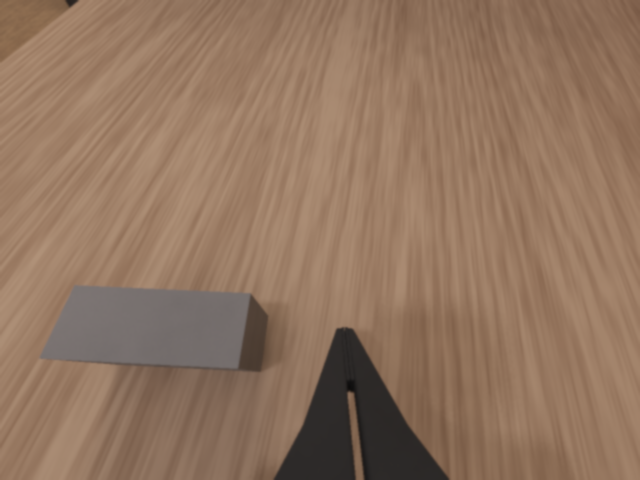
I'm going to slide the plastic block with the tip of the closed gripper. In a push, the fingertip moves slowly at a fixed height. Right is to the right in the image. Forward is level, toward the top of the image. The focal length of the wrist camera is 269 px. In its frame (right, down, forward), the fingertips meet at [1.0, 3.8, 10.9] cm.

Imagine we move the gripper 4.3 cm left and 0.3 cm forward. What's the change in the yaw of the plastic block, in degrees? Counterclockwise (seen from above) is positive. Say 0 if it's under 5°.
0
